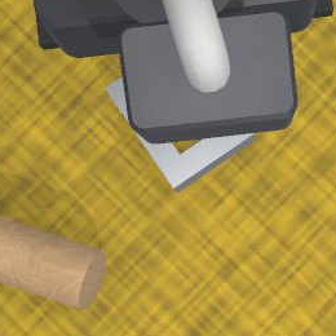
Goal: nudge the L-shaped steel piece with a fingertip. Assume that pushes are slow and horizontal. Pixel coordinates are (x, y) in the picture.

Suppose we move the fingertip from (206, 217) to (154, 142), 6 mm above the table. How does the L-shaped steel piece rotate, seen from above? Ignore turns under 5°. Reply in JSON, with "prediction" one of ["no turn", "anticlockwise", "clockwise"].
{"prediction": "clockwise"}
